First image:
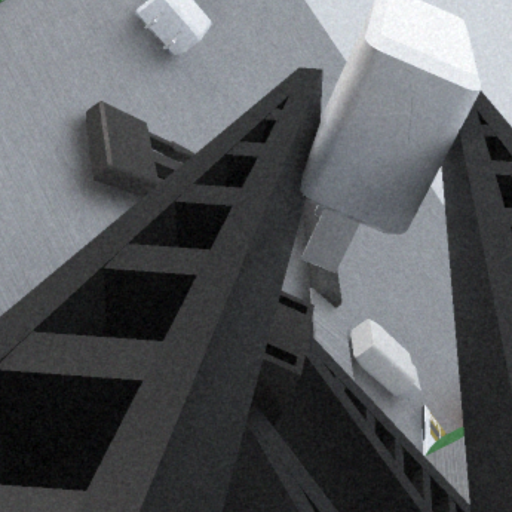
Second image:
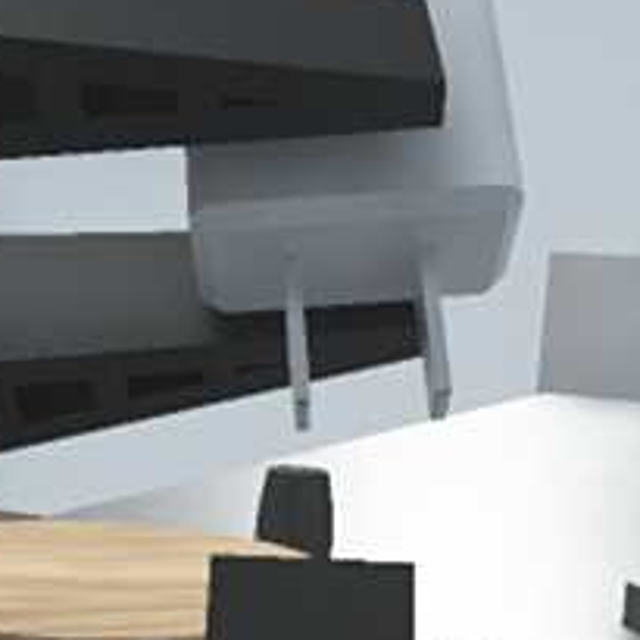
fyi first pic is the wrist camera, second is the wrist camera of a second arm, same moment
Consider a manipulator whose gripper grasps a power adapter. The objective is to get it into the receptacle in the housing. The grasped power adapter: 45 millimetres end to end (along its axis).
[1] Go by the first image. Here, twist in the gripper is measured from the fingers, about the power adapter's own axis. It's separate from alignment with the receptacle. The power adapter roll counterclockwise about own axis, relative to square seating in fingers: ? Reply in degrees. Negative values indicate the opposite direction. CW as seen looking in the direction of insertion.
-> -1

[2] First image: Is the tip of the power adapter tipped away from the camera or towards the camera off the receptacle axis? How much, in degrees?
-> 7° away

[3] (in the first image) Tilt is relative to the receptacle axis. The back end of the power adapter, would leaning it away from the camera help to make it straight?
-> Yes

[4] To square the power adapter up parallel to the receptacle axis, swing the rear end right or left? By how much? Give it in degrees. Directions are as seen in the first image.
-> 2° right

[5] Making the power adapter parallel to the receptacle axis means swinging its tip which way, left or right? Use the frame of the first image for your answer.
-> left

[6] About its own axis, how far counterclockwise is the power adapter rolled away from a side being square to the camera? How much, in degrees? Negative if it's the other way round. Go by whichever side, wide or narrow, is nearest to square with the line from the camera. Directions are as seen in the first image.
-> +8

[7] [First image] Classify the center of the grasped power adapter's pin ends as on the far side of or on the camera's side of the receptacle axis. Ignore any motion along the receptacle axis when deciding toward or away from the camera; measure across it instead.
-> far side

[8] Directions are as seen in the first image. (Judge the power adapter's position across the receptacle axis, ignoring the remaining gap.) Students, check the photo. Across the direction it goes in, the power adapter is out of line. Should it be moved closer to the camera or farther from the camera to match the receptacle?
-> Closer
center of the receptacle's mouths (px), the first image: (284, 326)
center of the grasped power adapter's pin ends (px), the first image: (324, 240)
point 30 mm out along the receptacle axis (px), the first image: (359, 182)
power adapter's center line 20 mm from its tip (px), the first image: (367, 150)
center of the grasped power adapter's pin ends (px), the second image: (372, 413)
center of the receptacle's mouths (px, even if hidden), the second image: (313, 572)
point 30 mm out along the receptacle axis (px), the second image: (325, 265)
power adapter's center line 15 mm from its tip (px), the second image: (357, 270)
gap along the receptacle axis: 15.0 mm
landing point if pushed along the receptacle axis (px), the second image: (368, 574)
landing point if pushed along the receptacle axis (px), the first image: (288, 308)

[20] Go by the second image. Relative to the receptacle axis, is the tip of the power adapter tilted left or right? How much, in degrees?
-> 7° right

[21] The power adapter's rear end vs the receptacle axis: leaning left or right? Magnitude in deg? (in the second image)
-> 7° left
